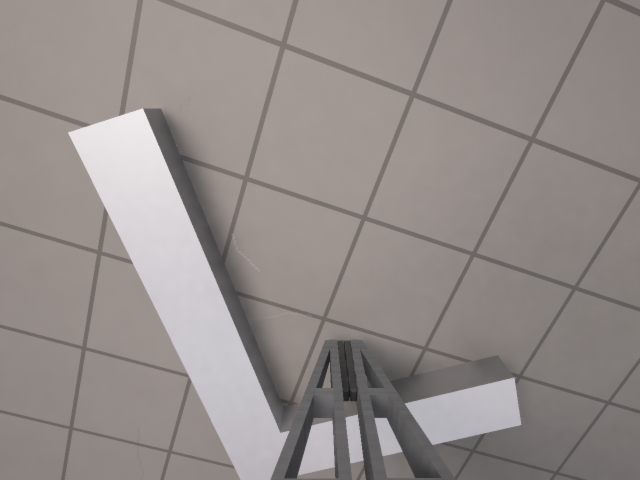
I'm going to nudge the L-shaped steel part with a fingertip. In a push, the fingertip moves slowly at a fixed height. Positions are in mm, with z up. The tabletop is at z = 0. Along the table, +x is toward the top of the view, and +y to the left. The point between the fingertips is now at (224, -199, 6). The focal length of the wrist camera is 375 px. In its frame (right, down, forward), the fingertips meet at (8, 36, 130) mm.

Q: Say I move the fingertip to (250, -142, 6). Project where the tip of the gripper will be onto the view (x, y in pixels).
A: (168, 276)

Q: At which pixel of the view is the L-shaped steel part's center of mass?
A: (285, 360)

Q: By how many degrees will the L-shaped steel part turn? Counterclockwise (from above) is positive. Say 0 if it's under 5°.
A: 14

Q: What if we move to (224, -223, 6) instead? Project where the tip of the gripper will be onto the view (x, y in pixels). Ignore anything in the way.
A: (414, 344)

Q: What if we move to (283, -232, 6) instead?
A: (459, 173)
